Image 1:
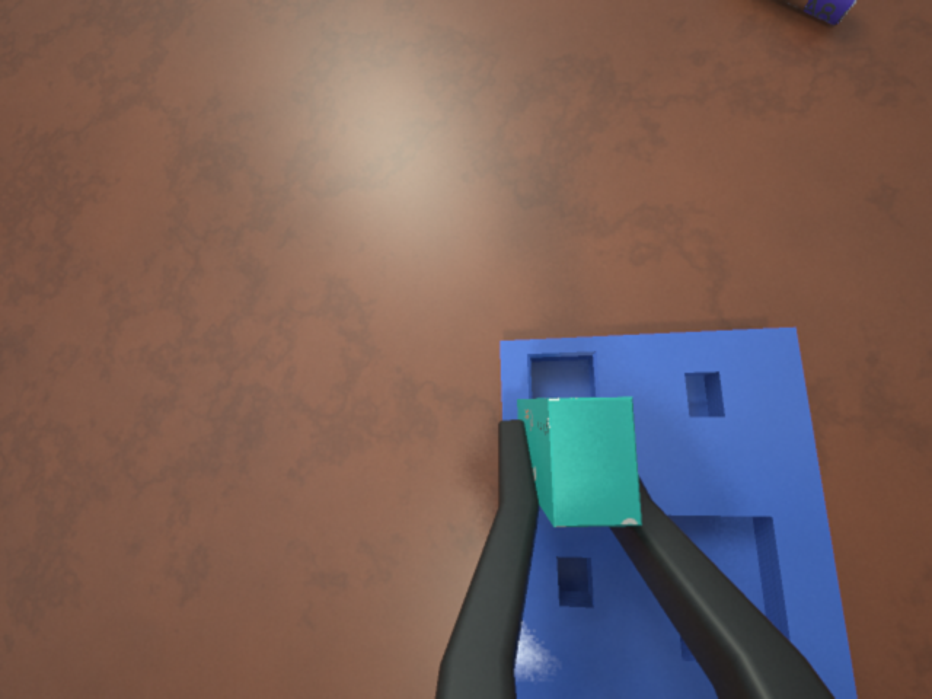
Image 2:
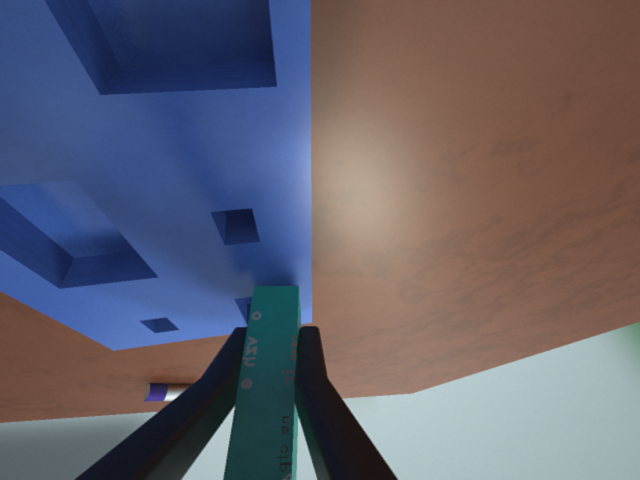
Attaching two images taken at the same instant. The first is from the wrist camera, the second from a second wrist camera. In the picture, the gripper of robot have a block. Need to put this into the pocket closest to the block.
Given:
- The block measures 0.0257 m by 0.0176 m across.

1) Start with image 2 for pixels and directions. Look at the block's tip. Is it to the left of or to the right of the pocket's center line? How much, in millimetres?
6.7 mm right

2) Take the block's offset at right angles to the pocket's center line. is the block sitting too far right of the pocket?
yes

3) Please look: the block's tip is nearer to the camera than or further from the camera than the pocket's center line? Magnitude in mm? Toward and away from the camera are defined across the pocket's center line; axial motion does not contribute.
13.6 mm nearer

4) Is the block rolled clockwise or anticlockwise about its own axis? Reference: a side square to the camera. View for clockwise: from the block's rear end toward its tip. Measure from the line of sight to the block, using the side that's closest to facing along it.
anticlockwise

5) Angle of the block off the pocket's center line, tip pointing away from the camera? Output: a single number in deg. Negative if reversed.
+2

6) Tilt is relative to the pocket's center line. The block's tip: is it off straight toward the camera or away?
Away, by 2°.

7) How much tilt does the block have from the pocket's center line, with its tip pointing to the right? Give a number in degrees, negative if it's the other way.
+8

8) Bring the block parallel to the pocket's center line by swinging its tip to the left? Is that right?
yes
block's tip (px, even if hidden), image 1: (543, 435)
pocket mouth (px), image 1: (564, 398)
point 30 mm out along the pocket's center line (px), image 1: (573, 392)
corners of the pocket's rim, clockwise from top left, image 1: (530, 357), (593, 354), (599, 441), (534, 442)
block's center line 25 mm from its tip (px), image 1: (559, 443)
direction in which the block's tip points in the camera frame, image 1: [0.01, 0.12, 0.99]
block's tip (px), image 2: (279, 301)
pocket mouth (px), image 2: (265, 311)
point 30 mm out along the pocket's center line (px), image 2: (267, 381)
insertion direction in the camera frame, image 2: [-0.15, -0.78, 0.60]
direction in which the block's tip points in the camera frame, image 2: [-0.02, -0.76, 0.65]
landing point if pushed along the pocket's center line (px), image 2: (279, 296)
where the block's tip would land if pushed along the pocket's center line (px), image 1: (543, 435)
